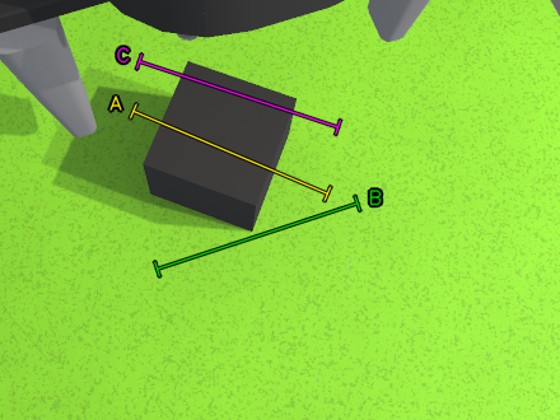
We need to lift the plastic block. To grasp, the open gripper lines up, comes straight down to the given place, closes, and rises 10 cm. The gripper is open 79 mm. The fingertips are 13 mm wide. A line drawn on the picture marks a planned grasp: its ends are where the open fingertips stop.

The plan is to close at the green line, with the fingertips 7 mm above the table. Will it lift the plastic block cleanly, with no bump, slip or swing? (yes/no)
no
